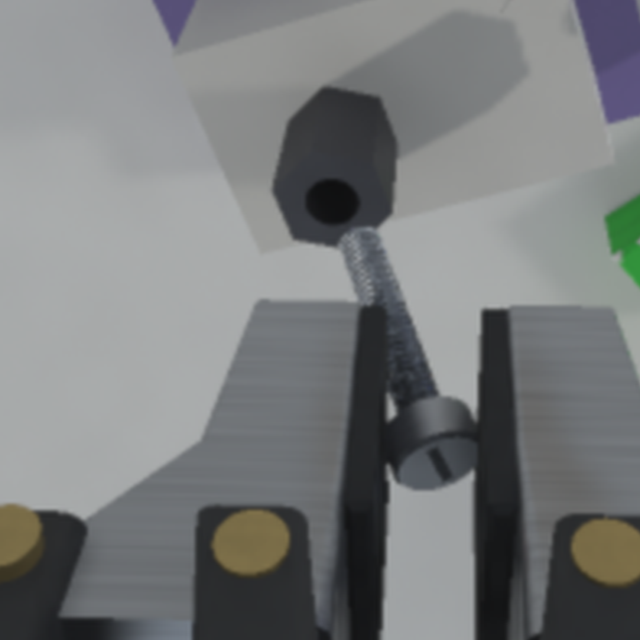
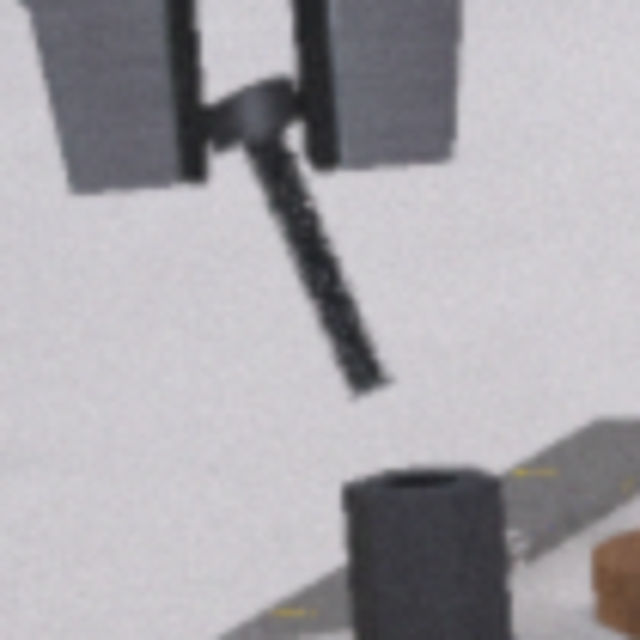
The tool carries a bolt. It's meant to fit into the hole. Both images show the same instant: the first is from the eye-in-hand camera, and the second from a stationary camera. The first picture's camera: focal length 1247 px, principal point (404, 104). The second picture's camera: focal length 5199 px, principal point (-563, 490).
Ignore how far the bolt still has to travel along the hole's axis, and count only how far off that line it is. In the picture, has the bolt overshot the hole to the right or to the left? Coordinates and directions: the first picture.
It has overshot to the right.
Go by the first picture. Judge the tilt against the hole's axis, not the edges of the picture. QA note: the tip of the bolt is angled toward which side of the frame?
Left
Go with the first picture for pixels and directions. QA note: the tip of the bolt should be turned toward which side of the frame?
Right
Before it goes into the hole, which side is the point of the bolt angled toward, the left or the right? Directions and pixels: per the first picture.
It's angled toward the left.
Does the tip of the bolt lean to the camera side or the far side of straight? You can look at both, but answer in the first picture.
It leans to the camera side, by 11°.
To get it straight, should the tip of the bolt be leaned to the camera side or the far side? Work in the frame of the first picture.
Lean it 11° to the far side.
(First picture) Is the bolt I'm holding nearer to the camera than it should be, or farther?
It's nearer than it should be.
